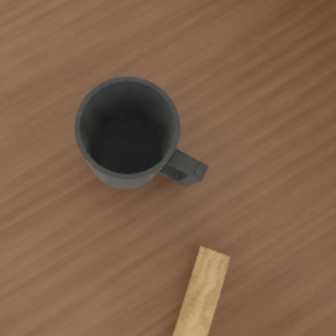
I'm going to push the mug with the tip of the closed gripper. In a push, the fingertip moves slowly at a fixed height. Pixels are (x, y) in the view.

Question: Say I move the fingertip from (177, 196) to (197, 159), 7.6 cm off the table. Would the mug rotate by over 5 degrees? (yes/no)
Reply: yes
